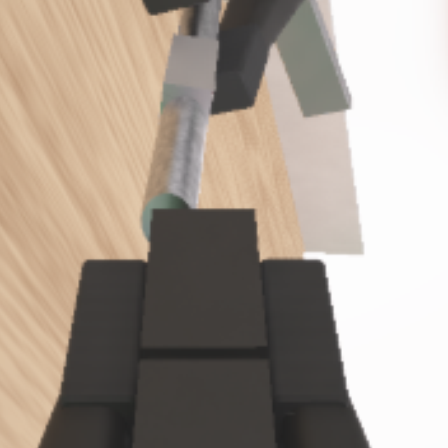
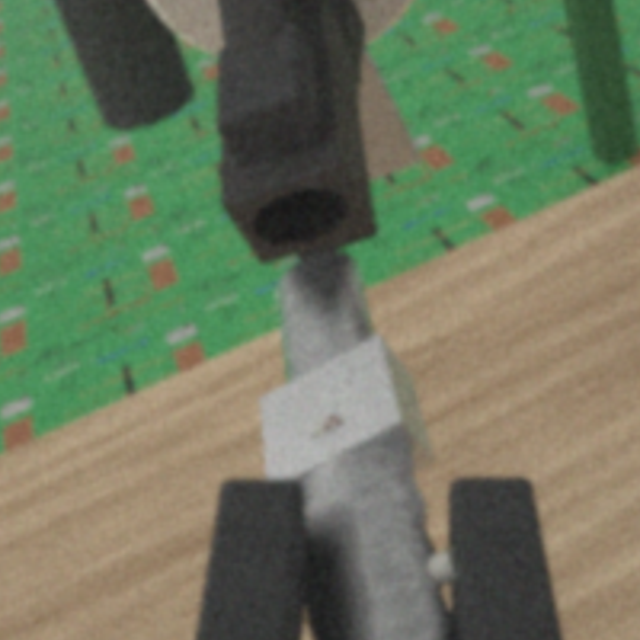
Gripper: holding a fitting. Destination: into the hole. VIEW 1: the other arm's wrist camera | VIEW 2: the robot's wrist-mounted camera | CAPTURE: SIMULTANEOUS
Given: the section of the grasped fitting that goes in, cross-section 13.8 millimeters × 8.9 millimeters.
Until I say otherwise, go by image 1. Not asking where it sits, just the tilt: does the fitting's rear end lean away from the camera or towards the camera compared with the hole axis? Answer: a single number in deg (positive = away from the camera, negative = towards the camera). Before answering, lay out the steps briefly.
Tip at (167, 222)
50 mm back along its center line: (197, 34)
If it were straight, that would be at (176, 53)
The difference has a component of 20.7 px towards the camera
At about 4.01 px/mm, that's 20.7 / 4.01 = 5.2 mm
Its rear end leans asin(5.2 / 50) = 6° that way, so its tip points away from the camera
Answer: -6

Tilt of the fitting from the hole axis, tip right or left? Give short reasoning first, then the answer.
Tip at (167, 222)
50 mm back along its center line: (197, 34)
If it were straight, that would be at (176, 53)
The difference has a component of 20.7 px right
At about 4.63 px/mm, that's 20.7 / 4.63 = 4.5 mm
Its rear end leans asin(4.5 / 50) = 5° that way, so its tip points left
Answer: left

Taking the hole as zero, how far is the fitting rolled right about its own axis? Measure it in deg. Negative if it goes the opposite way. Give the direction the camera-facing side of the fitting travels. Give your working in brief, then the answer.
Across its tip, its midline runs from (141, 218) to (193, 226)
Matched to the hole, that would run from (141, 220) to (193, 224)
So it's rolled about 7° right
Answer: 7

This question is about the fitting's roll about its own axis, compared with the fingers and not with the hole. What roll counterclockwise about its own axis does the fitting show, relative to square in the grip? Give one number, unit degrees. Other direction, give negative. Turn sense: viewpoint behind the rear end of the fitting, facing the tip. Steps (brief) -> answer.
Across its tip, its midline runs from (141, 218) to (193, 226)
Square in the fingers, that would run from (143, 227) to (191, 217)
So it's rolled about 29° counterclockwise
Answer: 29

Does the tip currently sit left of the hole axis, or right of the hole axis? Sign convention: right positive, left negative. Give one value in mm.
-5.8

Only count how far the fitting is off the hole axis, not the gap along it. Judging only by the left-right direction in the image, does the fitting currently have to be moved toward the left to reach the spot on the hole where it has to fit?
No
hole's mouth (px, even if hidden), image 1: (203, 259)
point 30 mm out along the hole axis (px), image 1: (203, 133)
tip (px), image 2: (316, 277)
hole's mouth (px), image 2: (300, 217)
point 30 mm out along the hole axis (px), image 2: (311, 377)
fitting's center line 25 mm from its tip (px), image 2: (338, 402)
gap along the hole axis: 7.7 mm
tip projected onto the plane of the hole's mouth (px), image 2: (313, 241)
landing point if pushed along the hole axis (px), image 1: (165, 260)

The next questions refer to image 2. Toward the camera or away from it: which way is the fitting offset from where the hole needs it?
Away
